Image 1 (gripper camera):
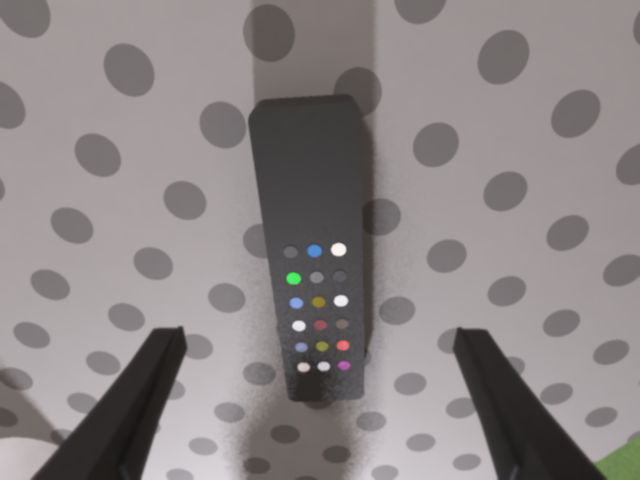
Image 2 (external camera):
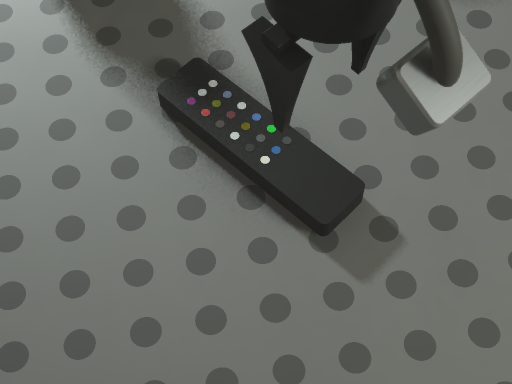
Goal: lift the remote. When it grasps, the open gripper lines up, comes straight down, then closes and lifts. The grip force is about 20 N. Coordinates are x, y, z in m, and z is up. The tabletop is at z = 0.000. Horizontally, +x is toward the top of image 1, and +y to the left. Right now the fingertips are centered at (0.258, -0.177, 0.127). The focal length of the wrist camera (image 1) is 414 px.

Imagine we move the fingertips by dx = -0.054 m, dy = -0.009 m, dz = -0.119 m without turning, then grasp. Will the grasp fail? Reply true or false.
true

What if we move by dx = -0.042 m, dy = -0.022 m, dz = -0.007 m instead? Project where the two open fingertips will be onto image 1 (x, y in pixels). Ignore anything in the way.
(292, 429) and (501, 429)

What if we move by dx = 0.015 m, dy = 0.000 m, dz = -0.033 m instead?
(211, 213) and (429, 213)

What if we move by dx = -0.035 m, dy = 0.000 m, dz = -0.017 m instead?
(220, 387) and (420, 388)

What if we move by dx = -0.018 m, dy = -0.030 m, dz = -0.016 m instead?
(321, 346) and (536, 346)

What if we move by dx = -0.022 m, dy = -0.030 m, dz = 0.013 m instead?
(318, 452) and (587, 453)

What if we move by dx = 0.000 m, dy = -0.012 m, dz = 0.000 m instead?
(237, 336) and (506, 337)

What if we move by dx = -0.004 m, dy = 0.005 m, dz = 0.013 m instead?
(144, 397) and (443, 398)
